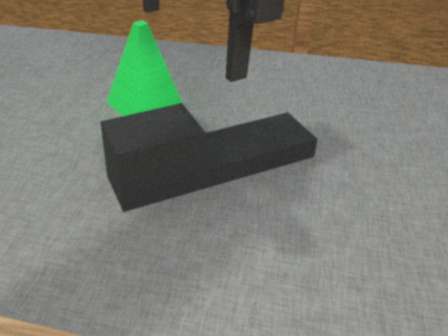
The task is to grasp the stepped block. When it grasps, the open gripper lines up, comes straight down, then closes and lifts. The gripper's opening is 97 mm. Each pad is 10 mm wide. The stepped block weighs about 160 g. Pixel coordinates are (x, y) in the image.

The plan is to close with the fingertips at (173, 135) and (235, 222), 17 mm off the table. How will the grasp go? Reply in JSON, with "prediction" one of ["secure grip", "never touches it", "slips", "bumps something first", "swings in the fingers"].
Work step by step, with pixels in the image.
Way in: clear.
The fingers overlap it by 32 mm from their tips.
Width at the pads: 39 mm
Once gripped, the pads press on it head-on.
Weight: about 160 g
Center of mass: (189, 152), 1 mm horizontally from the middle of where it's gripped
The pads can hold that.
Answer: {"prediction": "secure grip"}
